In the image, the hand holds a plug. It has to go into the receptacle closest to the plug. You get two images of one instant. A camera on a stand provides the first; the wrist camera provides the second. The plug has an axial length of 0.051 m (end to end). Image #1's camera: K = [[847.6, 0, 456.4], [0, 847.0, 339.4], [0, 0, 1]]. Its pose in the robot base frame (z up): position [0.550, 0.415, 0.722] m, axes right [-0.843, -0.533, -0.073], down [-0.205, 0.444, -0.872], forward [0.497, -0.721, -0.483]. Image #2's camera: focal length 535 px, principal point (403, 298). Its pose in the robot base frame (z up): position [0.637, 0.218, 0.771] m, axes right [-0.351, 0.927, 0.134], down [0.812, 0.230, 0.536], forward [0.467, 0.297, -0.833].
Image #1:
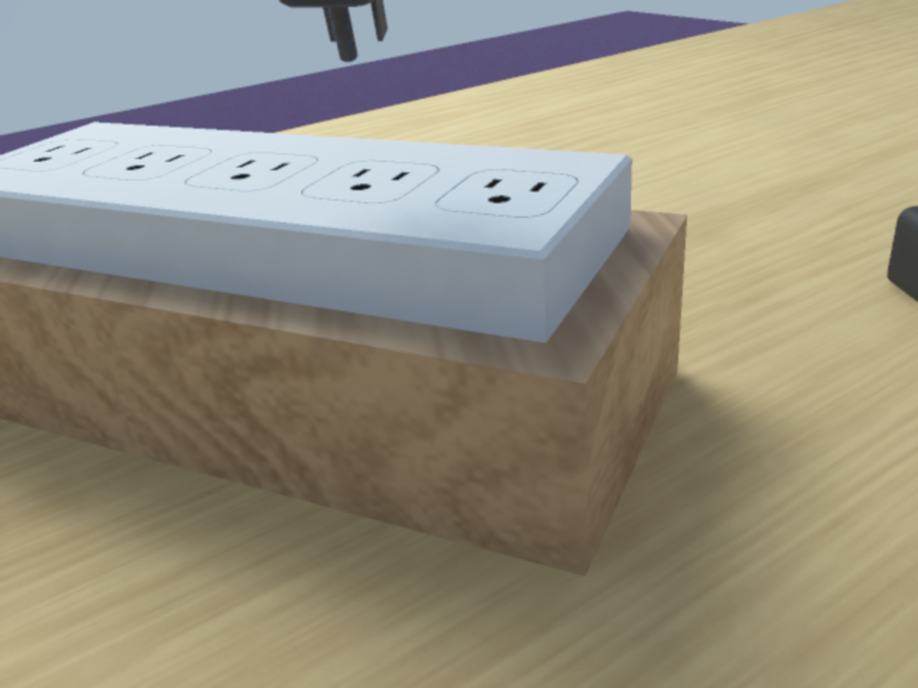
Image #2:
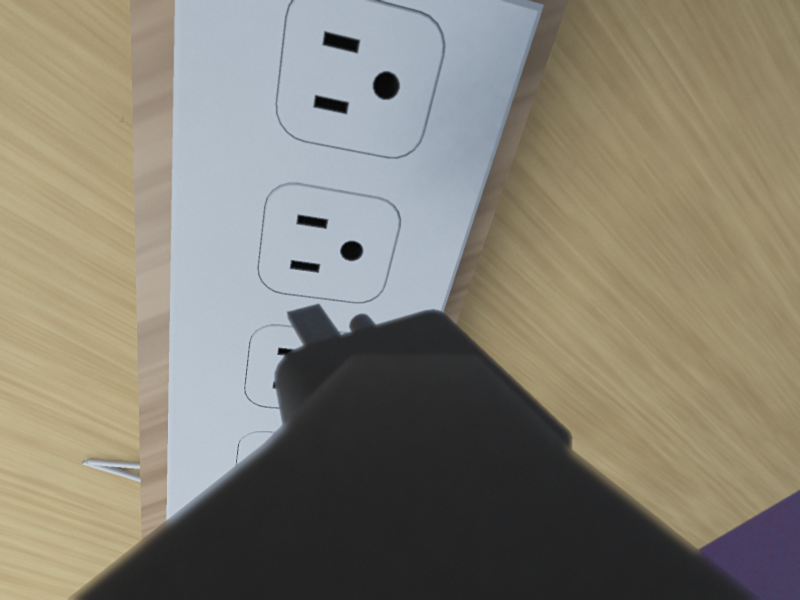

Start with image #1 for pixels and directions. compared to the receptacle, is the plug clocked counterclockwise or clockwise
counterclockwise
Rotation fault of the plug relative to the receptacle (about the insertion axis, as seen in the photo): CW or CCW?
CCW
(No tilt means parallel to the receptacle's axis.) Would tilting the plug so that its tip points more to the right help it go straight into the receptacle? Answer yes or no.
no
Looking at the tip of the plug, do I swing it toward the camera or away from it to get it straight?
Toward
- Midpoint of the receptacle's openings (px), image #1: (371, 180)
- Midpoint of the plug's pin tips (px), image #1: (354, 46)
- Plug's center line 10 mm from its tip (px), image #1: (347, 9)
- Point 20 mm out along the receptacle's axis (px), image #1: (362, 108)
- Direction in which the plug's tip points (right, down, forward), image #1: [0.10, 0.67, 0.74]
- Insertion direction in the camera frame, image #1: [0.07, 0.87, 0.48]
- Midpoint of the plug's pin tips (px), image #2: (331, 330)
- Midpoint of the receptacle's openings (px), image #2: (328, 247)
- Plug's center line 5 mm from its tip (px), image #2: (340, 343)
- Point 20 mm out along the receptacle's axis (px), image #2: (330, 288)
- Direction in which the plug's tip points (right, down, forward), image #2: [-0.45, -0.46, 0.77]
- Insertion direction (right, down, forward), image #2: [-0.13, -0.54, 0.83]
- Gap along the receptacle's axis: 35.8 mm
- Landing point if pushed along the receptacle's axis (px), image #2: (328, 247)
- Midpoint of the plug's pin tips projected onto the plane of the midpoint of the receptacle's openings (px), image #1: (371, 180)
